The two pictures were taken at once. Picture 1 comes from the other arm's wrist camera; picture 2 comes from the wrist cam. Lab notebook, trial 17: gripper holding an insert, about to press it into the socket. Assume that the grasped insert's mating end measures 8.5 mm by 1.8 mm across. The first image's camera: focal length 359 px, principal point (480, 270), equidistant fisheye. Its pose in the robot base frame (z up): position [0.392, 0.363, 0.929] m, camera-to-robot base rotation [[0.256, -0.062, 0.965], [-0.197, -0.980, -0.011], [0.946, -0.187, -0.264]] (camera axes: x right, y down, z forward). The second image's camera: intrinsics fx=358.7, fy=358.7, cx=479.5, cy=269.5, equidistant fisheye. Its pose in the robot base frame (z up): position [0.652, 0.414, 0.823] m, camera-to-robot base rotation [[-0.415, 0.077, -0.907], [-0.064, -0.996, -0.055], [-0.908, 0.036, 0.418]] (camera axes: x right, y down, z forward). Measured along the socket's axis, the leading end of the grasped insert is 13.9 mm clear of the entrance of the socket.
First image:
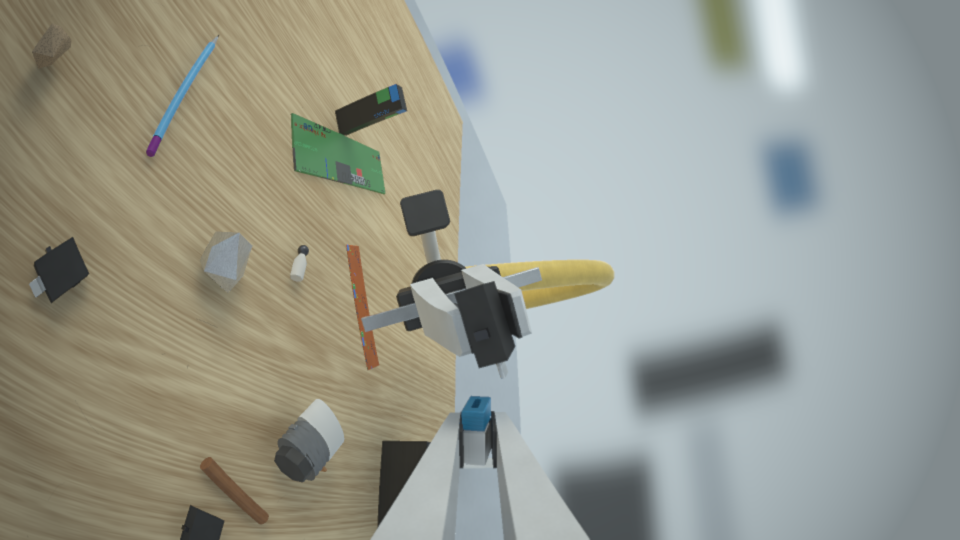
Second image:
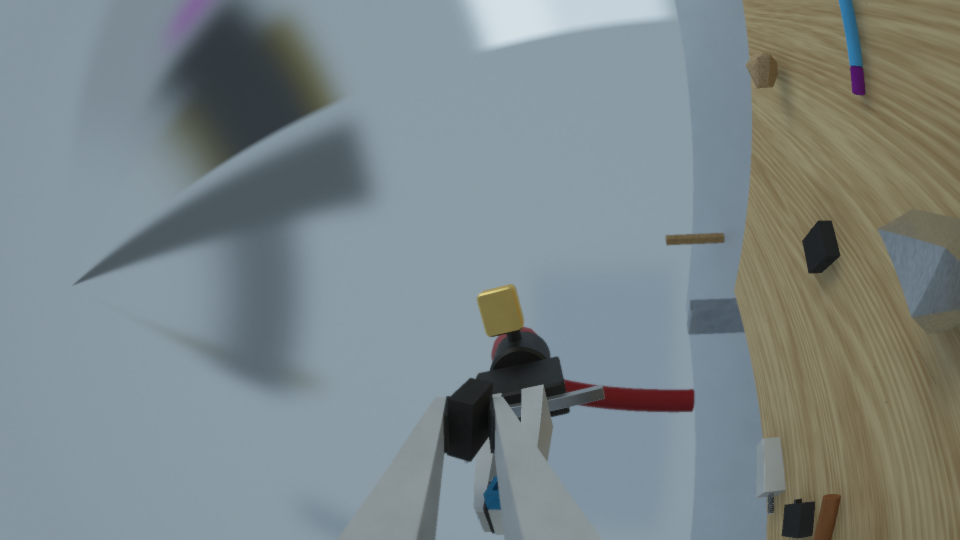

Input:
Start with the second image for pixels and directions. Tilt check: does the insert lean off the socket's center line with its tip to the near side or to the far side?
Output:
Far side
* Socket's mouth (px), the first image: (476, 403)
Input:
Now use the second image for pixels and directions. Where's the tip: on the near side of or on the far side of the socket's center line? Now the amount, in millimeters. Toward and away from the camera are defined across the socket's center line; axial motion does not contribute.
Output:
Far side, 7.6 mm
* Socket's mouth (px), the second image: (498, 484)
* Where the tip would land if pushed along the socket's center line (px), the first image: (504, 406)
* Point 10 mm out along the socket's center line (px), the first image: (476, 381)
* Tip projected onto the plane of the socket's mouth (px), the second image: (475, 482)
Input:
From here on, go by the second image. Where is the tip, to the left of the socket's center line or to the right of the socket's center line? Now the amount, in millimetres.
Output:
Left, 9.6 mm
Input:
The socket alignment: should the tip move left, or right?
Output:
Right
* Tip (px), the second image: (469, 458)
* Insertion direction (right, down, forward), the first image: [0.02, 1.00, 0.06]
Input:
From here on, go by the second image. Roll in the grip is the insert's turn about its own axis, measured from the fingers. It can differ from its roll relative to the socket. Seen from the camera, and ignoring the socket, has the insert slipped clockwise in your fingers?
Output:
Yes
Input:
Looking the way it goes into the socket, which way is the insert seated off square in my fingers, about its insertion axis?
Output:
Clockwise
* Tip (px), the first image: (504, 375)
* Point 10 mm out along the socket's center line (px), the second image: (493, 467)
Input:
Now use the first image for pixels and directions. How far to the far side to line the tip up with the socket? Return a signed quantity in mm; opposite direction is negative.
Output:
4.1
